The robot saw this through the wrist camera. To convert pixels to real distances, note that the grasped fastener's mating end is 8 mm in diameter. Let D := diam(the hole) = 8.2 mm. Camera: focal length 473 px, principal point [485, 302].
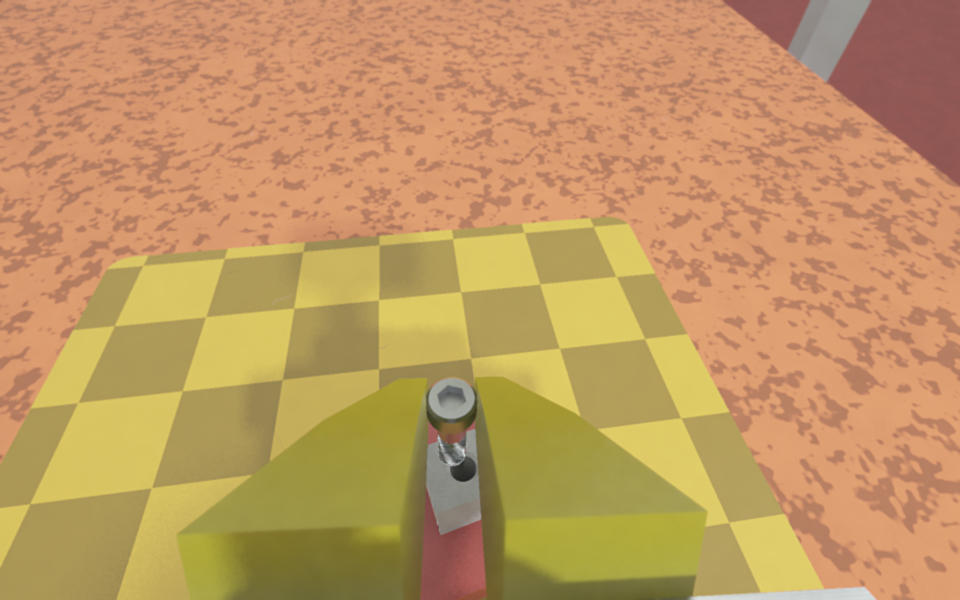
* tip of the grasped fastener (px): [452, 453]
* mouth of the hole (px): [463, 467]
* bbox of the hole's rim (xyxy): [449, 454, 476, 480]
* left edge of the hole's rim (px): [449, 468]
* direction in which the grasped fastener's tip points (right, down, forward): [-0.05, 0.65, 0.75]
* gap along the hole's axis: 10 mm
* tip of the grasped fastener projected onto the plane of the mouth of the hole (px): [453, 467]

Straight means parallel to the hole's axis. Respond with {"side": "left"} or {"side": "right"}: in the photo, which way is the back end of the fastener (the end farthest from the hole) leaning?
{"side": "right"}

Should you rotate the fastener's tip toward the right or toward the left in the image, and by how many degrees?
Toward the right, 2°
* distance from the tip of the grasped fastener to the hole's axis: 3 mm
